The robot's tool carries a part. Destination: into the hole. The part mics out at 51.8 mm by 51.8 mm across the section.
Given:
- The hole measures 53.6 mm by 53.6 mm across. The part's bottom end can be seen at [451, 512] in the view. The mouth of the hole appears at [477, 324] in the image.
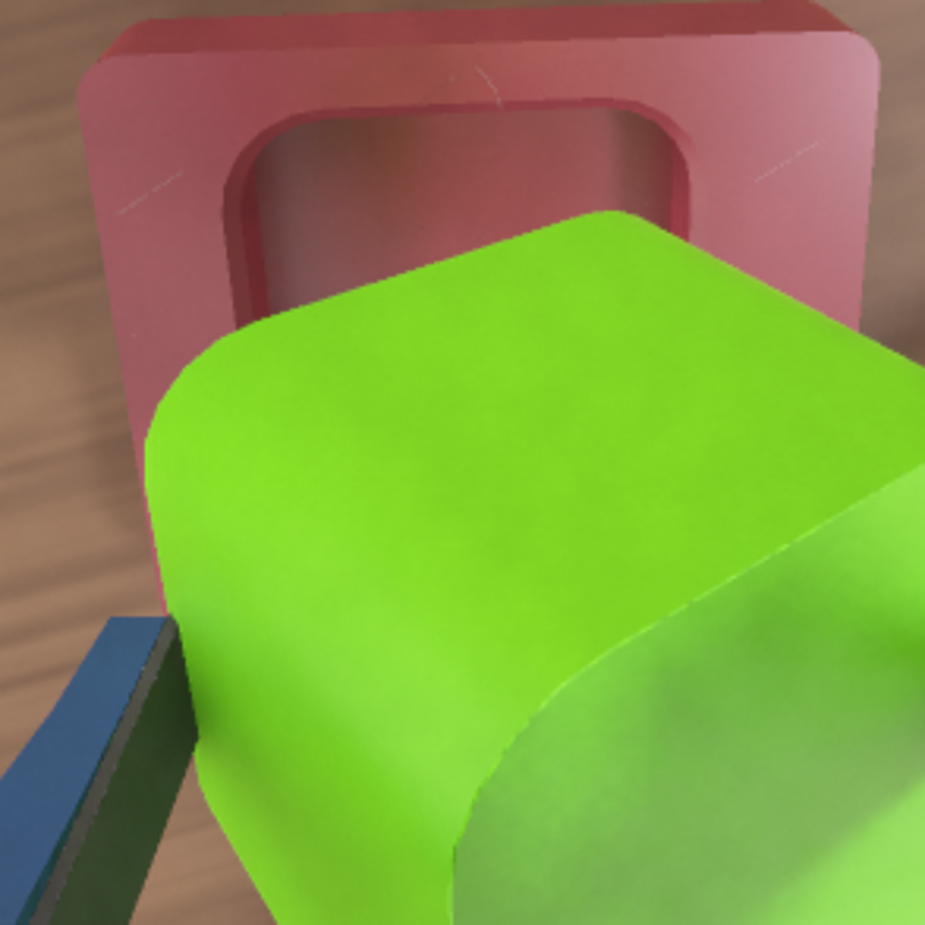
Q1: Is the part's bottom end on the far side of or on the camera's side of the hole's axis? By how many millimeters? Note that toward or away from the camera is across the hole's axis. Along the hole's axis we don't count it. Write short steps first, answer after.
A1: Leading end at [451, 512], hole at [477, 324]
Gap along the axis ≈ 40.3 mm
Pushed straight in, it lands at [444, 313]
Its miss has a component of 13.3 px towards the camera
Scale that way ≈ 7.27 px/mm
Offset = 13.3 / 7.27 = 1.8 mm
Final answer: 1.8 mm to the camera's side
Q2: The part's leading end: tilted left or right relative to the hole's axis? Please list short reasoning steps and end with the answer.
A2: Leading end at [451, 512]
30 mm back along its center line: [661, 713]
If it were straight, that would be at [459, 769]
The difference has a component of 209.0 px right
At about 13.81 px/mm, that's 209.0 / 13.81 = 15.1 mm
Its rear end leans asin(15.1 / 30) = 30° that way, so its leading end points left
Final answer: left
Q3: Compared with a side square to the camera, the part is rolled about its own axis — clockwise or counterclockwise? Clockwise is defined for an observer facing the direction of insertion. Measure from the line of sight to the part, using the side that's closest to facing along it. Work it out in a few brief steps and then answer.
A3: Across its leading end, its midline runs from [173, 641] to [664, 413]
Square to the camera, that would run from [240, 741] to [636, 309]
So it's rolled about 32° clockwise
Final answer: clockwise
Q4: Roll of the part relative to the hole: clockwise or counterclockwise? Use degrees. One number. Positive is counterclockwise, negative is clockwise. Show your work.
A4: Across its leading end, its midline runs from [173, 641] to [664, 413]
Matched to the hole, that would run from [172, 638] to [664, 415]
So it's rolled about 1° counterclockwise
Final answer: 1
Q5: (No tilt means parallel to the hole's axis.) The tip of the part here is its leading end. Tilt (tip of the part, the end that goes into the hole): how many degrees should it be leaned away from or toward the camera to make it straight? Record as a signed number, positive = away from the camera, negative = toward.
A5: 3°
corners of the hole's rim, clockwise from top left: [227, 127], [696, 108], [686, 488], [275, 525]
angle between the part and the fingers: 39°
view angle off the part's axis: 47°
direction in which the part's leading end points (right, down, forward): [-0.63, -0.32, 0.70]
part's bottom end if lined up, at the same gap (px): [494, 524]
